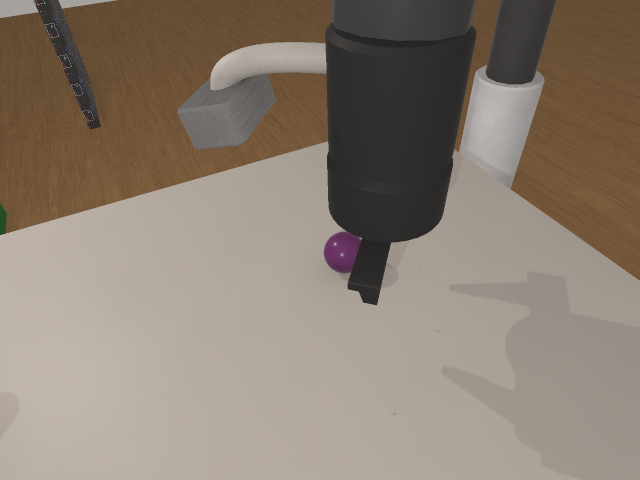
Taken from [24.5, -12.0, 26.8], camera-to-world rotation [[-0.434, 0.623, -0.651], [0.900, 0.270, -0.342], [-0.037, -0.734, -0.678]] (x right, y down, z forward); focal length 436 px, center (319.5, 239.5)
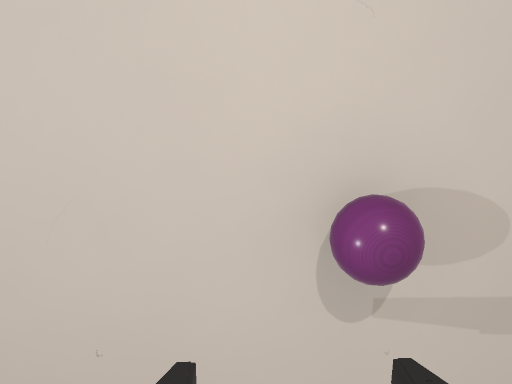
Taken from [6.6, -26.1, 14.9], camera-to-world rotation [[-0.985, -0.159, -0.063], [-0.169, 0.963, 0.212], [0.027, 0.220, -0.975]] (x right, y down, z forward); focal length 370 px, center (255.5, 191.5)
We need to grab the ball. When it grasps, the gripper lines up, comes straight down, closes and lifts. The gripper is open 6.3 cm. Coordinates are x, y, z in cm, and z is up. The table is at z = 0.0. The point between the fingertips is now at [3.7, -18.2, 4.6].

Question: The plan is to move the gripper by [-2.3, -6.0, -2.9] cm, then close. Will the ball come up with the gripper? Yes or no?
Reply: No
